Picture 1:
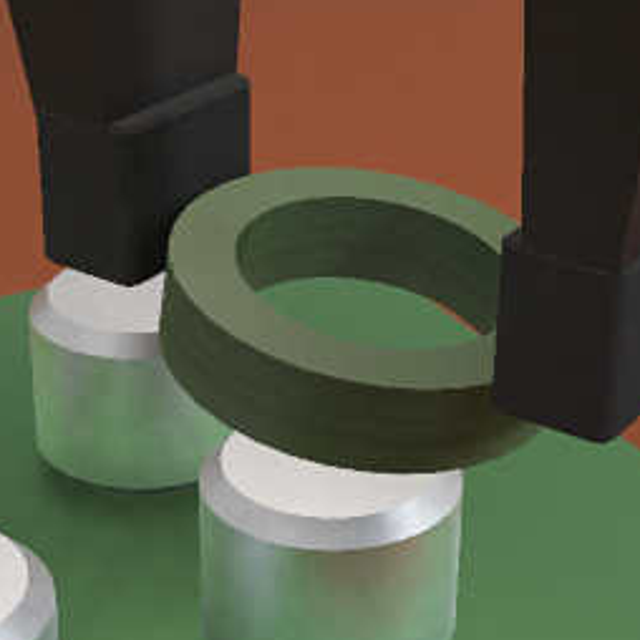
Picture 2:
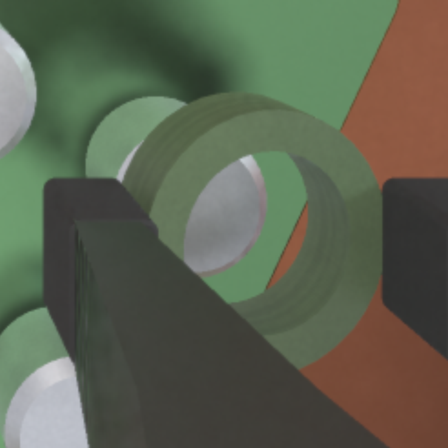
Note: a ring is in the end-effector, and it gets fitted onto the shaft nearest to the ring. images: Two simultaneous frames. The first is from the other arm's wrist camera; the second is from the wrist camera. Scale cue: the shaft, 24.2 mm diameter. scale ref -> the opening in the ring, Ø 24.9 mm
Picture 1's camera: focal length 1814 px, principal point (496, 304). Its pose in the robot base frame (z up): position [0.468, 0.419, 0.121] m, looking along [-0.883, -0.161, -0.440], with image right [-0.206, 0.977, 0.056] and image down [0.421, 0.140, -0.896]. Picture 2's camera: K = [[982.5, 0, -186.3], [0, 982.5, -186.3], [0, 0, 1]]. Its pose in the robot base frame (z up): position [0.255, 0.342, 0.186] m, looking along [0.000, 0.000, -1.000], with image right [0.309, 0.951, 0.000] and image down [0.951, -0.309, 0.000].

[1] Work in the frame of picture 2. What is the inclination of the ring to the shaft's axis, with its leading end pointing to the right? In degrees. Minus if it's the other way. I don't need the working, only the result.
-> -10

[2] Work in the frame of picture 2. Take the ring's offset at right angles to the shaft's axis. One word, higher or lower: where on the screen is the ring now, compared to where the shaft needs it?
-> higher

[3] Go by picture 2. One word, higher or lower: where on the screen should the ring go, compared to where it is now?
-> lower

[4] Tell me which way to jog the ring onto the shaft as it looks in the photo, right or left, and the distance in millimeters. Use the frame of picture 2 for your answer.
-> Left, 1.2 millimeters

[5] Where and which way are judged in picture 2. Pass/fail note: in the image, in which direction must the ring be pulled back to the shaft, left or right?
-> Left
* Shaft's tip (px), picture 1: (332, 457)
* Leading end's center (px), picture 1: (361, 351)
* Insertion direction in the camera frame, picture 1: [-0.06, 0.90, 0.44]
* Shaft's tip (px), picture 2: (194, 207)
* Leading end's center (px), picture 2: (230, 216)
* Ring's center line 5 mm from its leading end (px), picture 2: (251, 231)
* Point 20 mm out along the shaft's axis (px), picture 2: (252, 266)
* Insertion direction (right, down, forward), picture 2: [0.00, 0.00, 1.00]
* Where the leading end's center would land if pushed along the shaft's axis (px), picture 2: (202, 189)
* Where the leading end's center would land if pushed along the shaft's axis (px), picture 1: (359, 449)

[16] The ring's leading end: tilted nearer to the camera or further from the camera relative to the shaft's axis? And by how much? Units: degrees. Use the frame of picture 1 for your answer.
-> Further, 6 degrees

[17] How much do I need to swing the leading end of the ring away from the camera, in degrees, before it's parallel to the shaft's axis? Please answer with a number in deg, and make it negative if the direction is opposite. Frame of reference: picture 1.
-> -6
